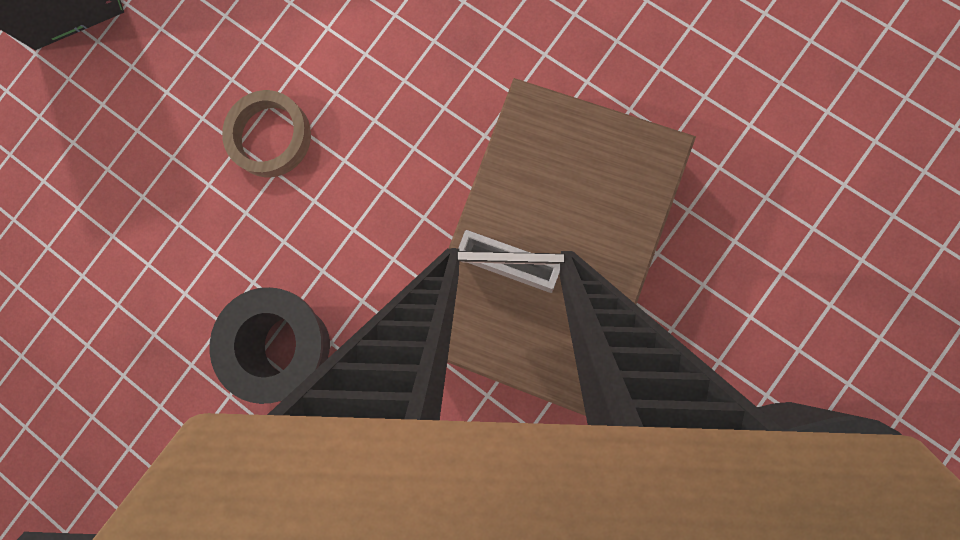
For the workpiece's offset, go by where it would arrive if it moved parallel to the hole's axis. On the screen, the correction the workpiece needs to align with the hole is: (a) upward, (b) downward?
(a) upward
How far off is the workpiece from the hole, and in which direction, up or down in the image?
1 mm down
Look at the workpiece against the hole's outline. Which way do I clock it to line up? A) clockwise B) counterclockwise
A
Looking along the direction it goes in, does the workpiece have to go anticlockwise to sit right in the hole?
No
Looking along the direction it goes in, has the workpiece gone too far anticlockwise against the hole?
Yes
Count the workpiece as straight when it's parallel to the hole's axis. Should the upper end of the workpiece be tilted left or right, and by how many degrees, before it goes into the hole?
Left, 3.9 degrees
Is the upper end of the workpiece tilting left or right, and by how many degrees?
Right, 3.9 degrees
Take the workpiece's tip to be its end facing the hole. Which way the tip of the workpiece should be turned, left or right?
It should be turned to the right.
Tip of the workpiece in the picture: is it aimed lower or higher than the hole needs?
higher
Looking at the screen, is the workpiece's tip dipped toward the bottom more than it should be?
No
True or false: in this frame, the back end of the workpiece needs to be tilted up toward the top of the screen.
True
